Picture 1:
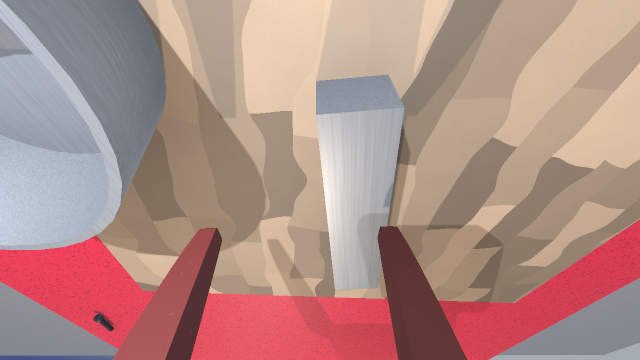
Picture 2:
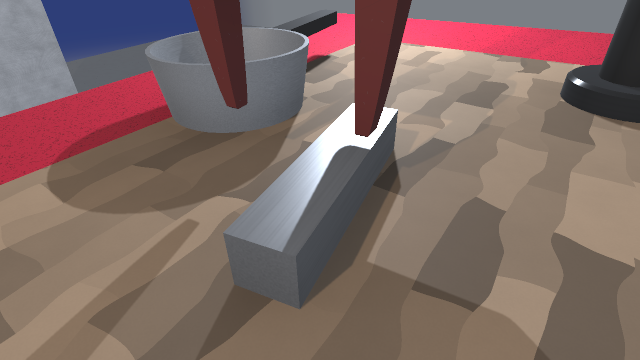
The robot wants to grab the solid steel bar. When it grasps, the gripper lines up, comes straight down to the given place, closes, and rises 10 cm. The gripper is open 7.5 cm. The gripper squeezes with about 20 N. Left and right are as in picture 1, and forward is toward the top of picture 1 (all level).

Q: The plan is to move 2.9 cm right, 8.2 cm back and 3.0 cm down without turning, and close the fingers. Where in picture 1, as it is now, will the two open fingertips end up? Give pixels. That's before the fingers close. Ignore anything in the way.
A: [295, 263] and [393, 262]

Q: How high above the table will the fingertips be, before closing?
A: 0.8 cm

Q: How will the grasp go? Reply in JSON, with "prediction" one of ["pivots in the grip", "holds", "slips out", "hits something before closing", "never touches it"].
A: {"prediction": "pivots in the grip"}

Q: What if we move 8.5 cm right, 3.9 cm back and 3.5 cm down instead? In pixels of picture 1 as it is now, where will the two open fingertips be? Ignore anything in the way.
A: [376, 223] and [488, 221]

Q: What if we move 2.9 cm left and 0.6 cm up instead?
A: [153, 243] and [318, 241]
